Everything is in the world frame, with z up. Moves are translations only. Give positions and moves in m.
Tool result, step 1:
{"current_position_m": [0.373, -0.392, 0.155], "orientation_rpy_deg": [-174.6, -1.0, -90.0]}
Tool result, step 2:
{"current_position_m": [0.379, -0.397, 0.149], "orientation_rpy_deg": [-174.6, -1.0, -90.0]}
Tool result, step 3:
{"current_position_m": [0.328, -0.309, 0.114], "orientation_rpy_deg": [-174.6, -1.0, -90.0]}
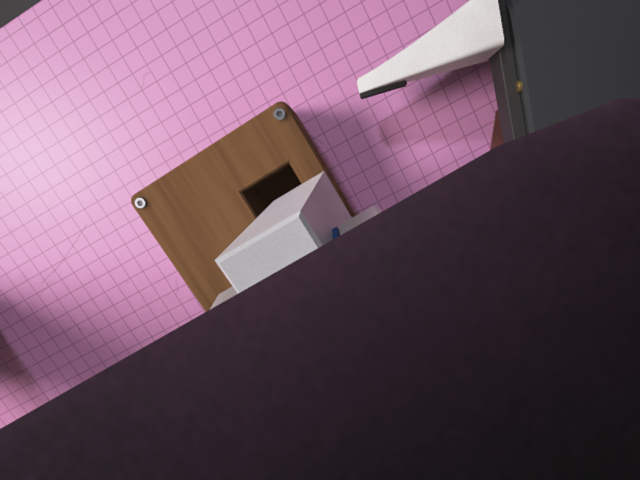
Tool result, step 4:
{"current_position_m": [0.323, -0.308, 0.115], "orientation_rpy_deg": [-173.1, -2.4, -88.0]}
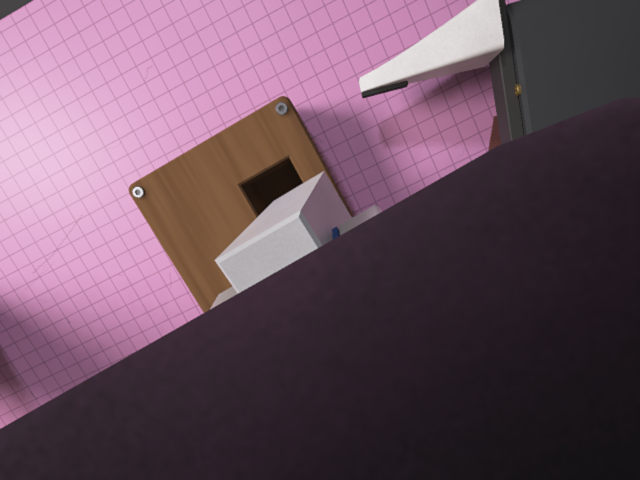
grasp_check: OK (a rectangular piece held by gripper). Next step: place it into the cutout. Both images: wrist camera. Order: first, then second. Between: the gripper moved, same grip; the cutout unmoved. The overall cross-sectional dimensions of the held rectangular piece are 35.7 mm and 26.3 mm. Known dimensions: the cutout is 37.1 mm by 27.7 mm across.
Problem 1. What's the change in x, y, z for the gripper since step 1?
[-0.050, 0.084, -0.040]
